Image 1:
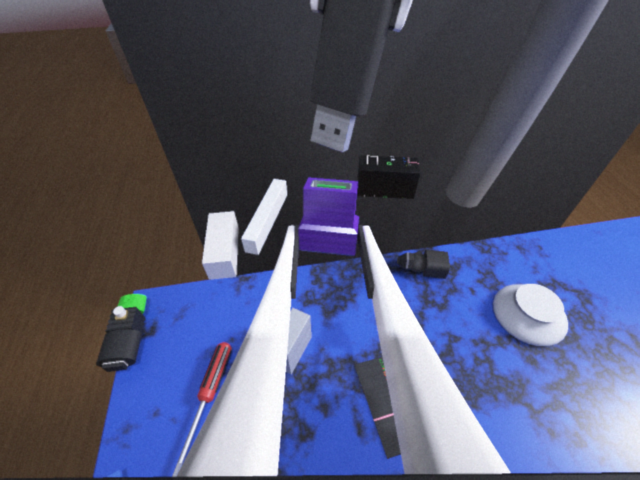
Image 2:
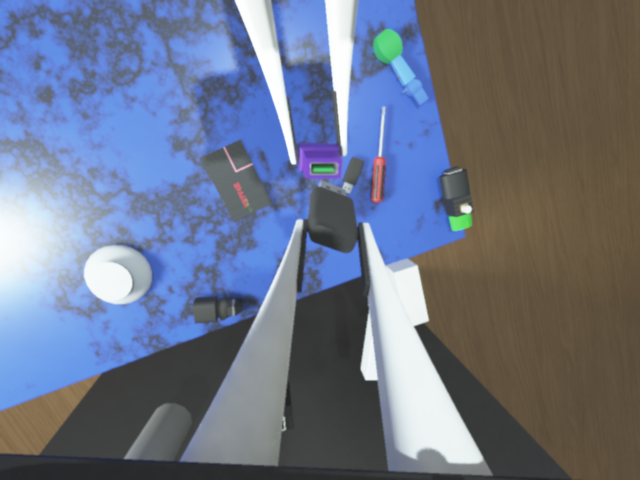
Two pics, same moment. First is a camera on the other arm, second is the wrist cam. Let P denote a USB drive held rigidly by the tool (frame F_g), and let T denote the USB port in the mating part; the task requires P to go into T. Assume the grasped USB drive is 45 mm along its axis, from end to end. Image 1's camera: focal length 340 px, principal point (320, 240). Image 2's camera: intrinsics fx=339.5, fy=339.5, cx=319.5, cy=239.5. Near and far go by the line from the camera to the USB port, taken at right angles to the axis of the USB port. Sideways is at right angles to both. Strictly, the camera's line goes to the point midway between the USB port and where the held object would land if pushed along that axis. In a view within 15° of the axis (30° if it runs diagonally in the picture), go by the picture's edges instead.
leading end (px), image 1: (329, 145)
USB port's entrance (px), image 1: (331, 184)
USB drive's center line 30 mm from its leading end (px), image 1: (351, 41)
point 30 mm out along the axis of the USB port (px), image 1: (335, 86)
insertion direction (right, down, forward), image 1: [-0.02, 0.84, 0.53]
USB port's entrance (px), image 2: (324, 168)
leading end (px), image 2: (331, 189)
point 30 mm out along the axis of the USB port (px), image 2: (336, 192)
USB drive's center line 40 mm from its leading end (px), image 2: (332, 232)
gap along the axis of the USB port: 11.2 mm
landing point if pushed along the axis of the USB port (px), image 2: (327, 180)
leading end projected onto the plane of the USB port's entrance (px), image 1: (327, 177)

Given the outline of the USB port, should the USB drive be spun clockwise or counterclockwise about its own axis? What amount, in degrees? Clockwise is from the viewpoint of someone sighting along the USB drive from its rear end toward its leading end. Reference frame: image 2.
counterclockwise, 18.9°

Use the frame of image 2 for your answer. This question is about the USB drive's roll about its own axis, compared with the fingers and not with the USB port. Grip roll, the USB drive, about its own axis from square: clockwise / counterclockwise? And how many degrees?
clockwise, 18.9°

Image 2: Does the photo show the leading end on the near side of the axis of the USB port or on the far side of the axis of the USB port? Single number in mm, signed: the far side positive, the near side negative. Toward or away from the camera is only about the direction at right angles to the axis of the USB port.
+6.0

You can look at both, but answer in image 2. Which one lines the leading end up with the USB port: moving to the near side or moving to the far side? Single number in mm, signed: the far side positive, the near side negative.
-6.0

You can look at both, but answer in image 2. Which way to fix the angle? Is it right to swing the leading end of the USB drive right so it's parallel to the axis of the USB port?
no

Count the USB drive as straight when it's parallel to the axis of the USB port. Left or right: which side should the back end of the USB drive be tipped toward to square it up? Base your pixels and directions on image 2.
Right

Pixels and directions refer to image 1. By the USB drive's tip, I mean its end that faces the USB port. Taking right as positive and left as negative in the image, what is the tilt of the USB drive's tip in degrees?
-9.8°

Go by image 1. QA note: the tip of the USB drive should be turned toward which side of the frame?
Right
